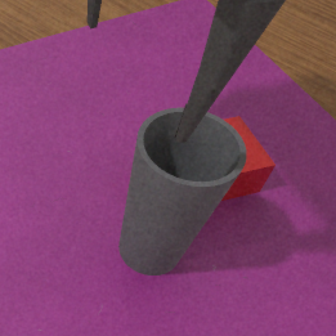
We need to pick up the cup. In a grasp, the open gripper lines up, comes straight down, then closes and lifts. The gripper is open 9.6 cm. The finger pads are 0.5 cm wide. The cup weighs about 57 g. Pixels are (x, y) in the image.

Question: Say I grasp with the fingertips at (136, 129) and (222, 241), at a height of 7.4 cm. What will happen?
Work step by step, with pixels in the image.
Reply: Way in: clear.
The fingers overlap it by 3.5 cm from their tips.
Width at the pads: 5.8 cm
Once gripped, the pads press on it about 5° from head-on.
Weight: about 57 g
Center of mass: (167, 204), 0.2 cm horizontally from the middle of where it's gripped
The pads can hold that.
Answer: It's held firmly, and lifts cleanly.
